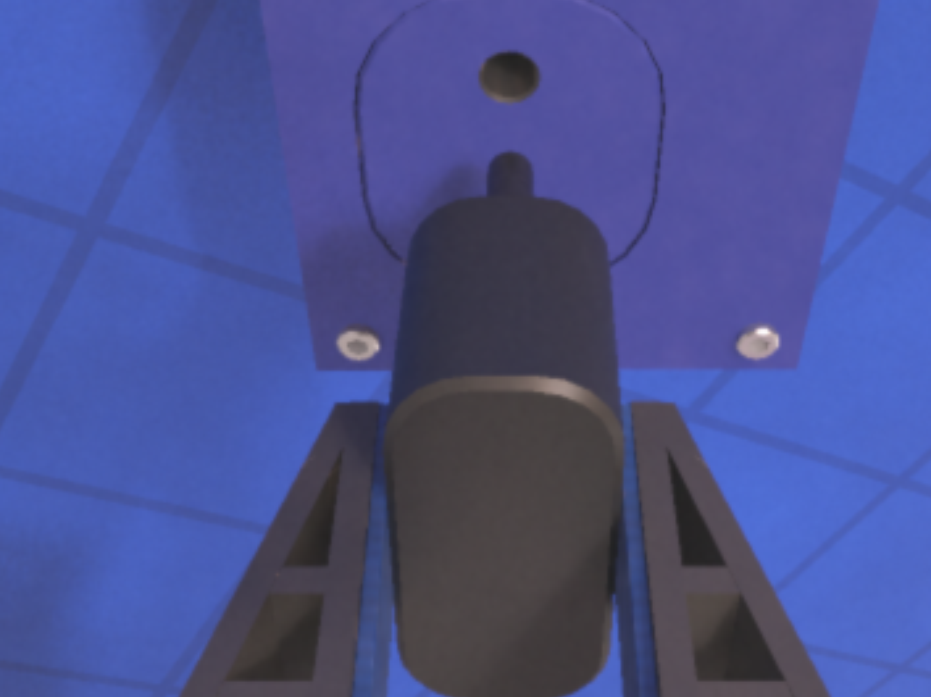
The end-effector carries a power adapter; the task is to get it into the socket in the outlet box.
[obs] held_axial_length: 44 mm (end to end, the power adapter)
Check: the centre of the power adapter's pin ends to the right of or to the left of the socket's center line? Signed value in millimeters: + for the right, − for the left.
0.0
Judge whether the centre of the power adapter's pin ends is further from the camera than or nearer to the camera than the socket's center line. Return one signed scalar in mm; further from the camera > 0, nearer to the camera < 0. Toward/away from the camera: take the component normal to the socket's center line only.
4.3
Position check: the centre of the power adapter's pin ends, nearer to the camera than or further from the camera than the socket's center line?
further
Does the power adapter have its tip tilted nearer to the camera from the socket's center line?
no
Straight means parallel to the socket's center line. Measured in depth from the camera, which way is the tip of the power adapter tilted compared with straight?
Away from the camera
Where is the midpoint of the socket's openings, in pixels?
(509, 156)
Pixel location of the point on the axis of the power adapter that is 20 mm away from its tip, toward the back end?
(507, 374)
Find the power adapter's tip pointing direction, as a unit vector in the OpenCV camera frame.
[0.01, -0.63, 0.78]
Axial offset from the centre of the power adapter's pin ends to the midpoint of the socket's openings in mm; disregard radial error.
10.1 mm
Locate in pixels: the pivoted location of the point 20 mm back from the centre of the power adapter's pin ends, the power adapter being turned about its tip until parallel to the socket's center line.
(510, 402)
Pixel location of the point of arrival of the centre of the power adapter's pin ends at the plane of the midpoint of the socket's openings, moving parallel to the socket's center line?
(509, 189)
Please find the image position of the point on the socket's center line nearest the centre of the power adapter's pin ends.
(509, 220)
